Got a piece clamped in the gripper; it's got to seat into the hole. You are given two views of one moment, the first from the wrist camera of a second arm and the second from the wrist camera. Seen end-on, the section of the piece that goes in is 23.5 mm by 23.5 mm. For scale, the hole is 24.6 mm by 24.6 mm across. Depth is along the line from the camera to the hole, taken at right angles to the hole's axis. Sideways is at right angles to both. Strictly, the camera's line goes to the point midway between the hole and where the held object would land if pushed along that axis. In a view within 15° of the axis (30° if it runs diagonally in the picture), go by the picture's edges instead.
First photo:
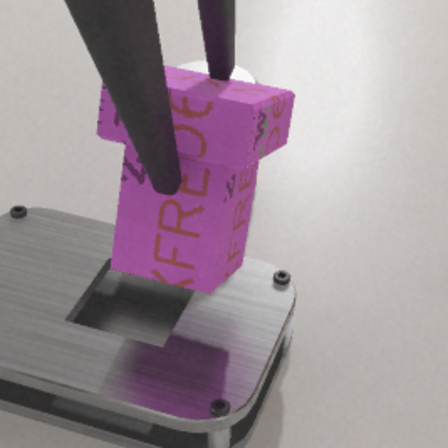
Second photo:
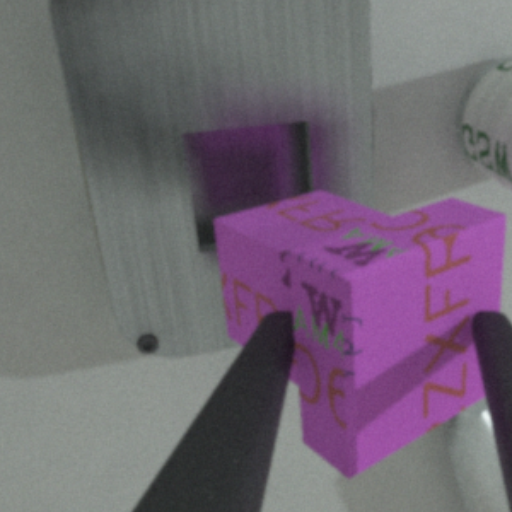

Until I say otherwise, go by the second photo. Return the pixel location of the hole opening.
[253, 187]

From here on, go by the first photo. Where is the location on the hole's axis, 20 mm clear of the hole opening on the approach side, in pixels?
[132, 234]

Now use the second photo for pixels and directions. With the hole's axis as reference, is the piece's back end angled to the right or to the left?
right

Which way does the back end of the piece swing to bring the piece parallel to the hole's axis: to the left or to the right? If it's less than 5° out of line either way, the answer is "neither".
left

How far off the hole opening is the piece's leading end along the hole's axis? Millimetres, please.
13.1 mm

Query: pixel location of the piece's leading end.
[275, 262]

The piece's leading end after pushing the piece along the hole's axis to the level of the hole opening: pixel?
[262, 237]

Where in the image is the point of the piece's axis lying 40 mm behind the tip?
[422, 339]

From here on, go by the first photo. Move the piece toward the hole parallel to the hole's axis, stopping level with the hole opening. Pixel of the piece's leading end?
[178, 309]

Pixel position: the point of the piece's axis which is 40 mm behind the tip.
[203, 94]

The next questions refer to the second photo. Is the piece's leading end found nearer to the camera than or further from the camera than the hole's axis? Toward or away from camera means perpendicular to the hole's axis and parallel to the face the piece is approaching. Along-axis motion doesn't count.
further

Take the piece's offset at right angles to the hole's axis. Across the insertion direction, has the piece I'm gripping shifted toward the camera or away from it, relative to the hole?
It has shifted away from the camera.

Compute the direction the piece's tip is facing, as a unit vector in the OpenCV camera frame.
[-0.67, -0.30, 0.68]

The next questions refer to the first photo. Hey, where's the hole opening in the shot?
[134, 300]

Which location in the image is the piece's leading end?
[178, 267]

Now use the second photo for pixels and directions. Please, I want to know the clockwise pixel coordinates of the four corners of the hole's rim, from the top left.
[181, 133], [309, 120], [316, 235], [199, 252]

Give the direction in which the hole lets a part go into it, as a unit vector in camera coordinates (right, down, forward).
[-0.34, -0.40, 0.85]

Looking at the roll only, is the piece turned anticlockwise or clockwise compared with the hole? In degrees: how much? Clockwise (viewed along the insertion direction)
clockwise, 1°

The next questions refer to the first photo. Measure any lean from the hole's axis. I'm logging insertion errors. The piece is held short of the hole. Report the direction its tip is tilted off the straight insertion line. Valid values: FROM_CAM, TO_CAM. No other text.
TO_CAM

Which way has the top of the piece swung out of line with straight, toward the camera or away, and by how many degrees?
Away from the camera, 21°

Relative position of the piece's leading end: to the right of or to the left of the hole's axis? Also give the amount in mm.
right, 10.4 mm

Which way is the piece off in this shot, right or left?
It's off to the right.
